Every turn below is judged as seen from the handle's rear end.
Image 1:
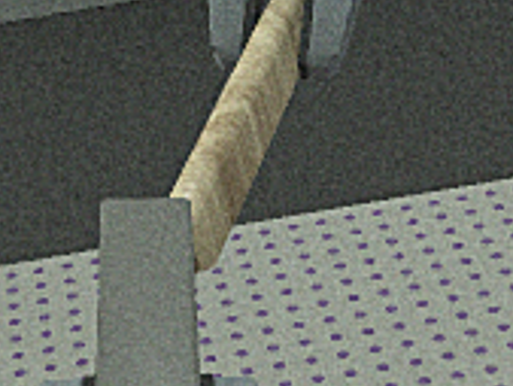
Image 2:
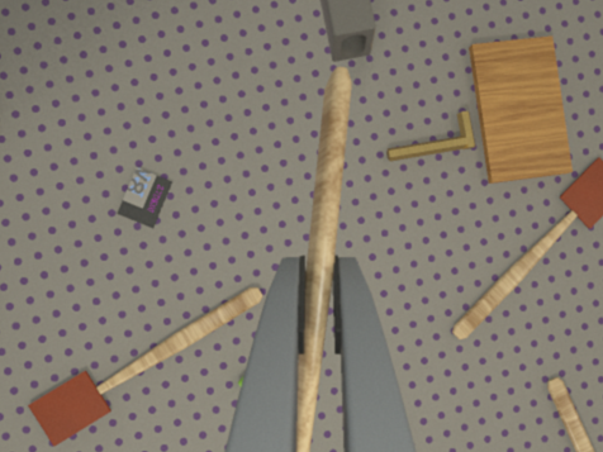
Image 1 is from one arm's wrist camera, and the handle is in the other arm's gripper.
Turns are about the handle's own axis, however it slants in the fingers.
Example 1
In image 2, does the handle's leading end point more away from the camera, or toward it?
away

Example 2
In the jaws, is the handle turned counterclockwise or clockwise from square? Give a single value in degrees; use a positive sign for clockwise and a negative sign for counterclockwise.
17

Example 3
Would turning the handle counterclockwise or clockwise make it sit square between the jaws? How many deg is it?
counterclockwise, 17°

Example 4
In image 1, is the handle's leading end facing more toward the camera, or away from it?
toward
